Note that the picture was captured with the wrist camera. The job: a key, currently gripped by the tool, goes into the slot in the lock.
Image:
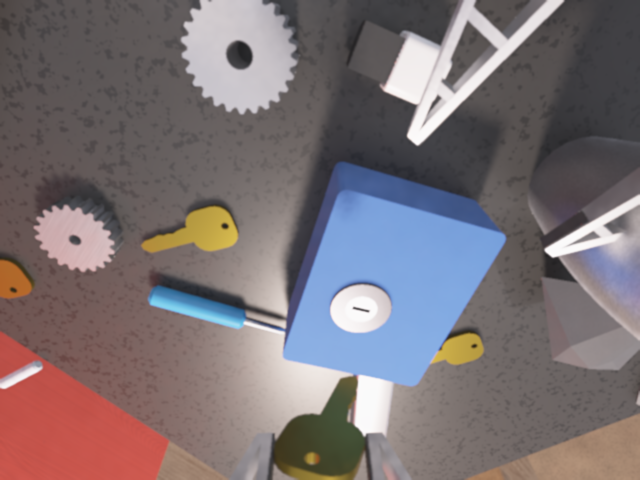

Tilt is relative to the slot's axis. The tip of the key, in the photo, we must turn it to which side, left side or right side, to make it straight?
left

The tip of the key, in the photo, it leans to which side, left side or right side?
right

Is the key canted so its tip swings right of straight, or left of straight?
Right

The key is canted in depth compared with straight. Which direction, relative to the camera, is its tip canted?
Away from the camera

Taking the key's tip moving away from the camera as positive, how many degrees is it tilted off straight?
23°

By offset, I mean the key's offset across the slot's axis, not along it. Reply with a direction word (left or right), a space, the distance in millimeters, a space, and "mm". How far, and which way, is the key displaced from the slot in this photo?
left 6.7 mm

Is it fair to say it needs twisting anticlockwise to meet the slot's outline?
No

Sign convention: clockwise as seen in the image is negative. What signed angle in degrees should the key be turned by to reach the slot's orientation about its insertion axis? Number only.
-17

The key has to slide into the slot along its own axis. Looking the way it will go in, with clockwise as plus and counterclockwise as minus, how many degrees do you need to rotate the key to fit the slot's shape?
+17°

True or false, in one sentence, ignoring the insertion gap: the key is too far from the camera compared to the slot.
False, it is not too far from the camera.

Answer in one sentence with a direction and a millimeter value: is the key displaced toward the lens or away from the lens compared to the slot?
It is displaced 2.4 mm toward the lens.
